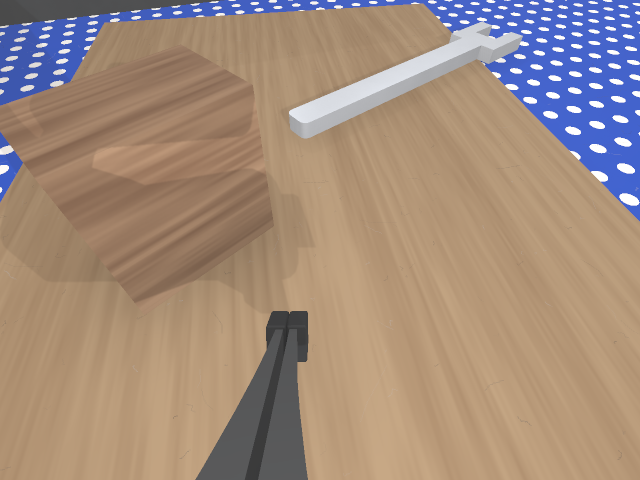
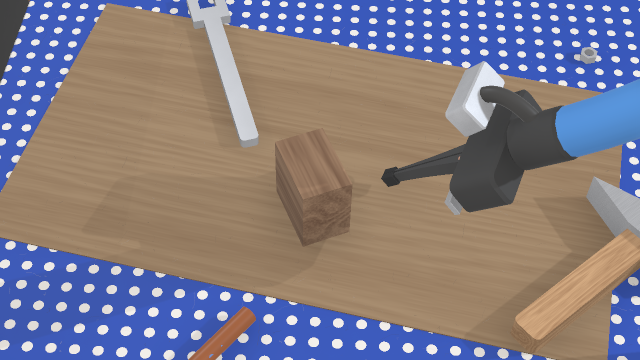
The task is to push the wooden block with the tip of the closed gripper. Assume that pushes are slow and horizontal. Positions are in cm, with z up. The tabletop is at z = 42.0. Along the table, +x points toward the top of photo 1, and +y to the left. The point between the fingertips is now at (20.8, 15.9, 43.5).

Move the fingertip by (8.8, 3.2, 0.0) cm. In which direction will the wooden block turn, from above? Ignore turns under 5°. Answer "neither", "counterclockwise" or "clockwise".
counterclockwise

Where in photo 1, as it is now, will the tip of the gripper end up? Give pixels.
(236, 167)

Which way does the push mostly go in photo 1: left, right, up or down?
up

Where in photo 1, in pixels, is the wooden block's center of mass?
(162, 181)
